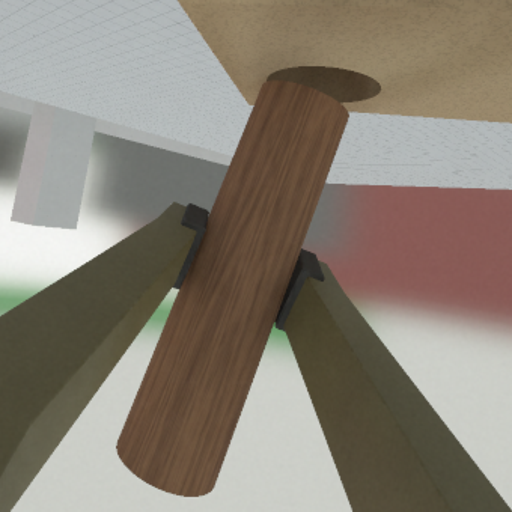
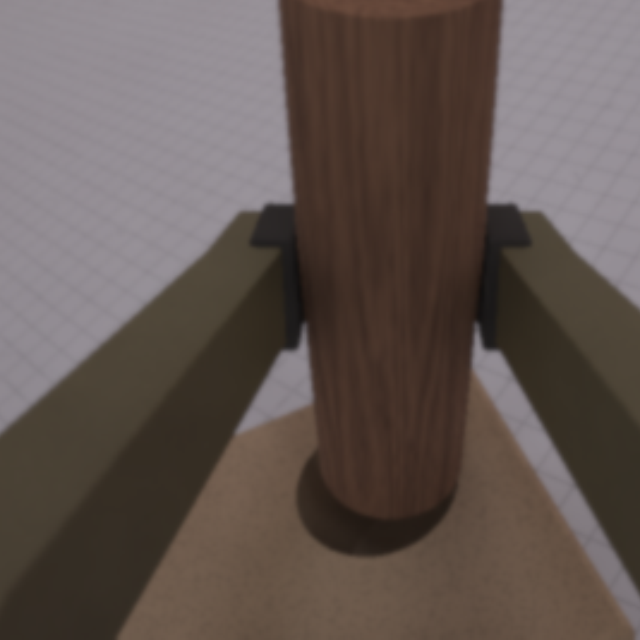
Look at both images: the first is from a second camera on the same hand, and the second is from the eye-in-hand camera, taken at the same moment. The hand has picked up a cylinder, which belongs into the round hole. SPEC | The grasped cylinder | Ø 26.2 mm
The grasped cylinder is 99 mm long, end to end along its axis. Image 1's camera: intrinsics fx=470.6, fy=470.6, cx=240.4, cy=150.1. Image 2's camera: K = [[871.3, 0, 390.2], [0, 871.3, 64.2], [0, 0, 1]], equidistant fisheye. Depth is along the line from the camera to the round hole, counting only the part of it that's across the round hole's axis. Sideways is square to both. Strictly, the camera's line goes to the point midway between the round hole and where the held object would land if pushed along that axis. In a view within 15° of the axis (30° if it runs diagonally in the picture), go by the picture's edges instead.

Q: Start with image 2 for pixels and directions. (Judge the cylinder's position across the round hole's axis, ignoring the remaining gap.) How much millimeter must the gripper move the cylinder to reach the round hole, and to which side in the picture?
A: 4.6 mm to the left
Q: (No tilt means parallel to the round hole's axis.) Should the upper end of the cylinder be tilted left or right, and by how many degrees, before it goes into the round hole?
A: Left, 13 degrees
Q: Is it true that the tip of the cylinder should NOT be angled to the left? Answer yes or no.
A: yes
